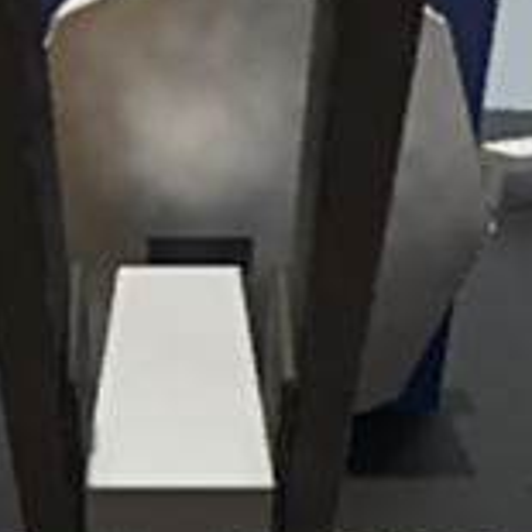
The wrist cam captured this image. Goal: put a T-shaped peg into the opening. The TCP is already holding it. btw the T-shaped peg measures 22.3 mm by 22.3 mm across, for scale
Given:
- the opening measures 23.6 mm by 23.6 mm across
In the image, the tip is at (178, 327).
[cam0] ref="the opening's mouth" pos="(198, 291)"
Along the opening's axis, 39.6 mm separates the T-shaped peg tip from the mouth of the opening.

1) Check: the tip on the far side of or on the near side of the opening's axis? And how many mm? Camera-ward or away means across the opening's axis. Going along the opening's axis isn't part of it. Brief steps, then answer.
Tip at (178, 327), opening at (198, 291)
Gap along the axis ≈ 39.6 mm
Pushed straight in, it lands at (182, 267)
Its miss has a component of 23.2 px to the near side
Scale that way ≈ 4.56 px/mm
Offset = 23.2 / 4.56 = 5.1 mm
=> 5.1 mm to the near side
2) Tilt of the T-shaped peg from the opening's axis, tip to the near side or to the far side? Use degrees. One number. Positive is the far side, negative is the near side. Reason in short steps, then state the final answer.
Tip at (178, 327)
50 mm back along its center line: (178, 422)
If it were straight, that would be at (172, 431)
The difference has a component of 9.3 px to the near side
At about 5.91 px/mm, that's 9.3 / 5.91 = 1.6 mm
Its back end leans asin(1.6 / 50) = 2° that way, so its tip points to the far side
=> 2
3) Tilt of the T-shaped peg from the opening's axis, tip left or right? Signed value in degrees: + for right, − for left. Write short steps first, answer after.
Tip at (178, 327)
50 mm back along its center line: (178, 422)
If it were straight, that would be at (172, 431)
The difference has a component of 5.7 px right
At about 6.25 px/mm, that's 5.7 / 6.25 = 0.9 mm
Its back end leans asin(0.9 / 50) = 1° that way, so its tip points left
=> -1
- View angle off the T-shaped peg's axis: 17 degrees
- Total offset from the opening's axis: 6.5 mm
